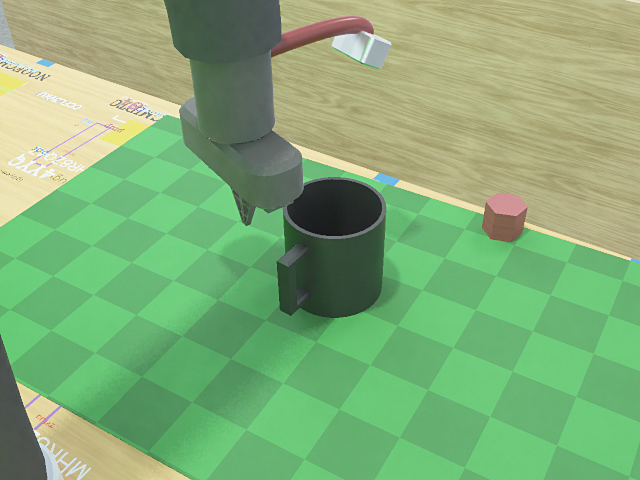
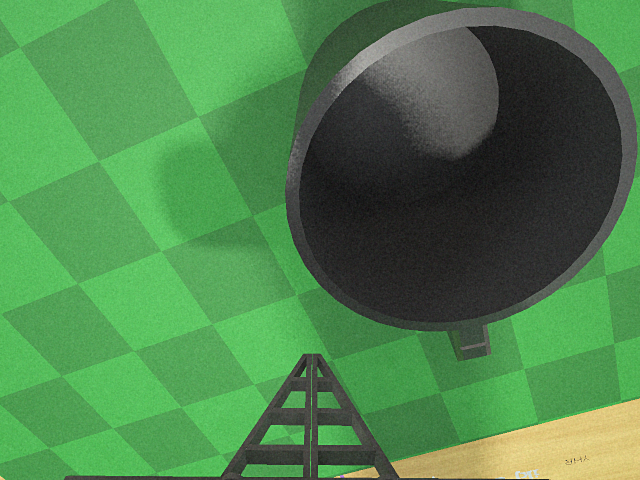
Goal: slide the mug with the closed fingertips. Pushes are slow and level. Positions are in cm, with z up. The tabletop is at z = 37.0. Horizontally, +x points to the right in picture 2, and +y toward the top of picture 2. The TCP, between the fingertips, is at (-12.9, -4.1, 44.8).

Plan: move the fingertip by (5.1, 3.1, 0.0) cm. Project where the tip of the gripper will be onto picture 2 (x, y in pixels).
(472, 285)

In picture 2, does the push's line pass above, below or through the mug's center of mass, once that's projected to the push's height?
Below it

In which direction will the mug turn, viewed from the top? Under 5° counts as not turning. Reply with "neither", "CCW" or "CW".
CCW

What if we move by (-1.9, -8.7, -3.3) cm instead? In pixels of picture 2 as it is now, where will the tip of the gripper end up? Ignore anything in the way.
(277, 438)

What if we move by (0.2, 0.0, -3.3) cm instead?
(318, 300)

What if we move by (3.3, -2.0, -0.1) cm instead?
(400, 396)

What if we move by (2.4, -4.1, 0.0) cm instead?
(375, 435)

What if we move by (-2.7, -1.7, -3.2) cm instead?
(250, 334)

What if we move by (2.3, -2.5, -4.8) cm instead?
(363, 322)

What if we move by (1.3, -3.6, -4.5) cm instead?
(340, 346)

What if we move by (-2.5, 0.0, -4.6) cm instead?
(256, 282)
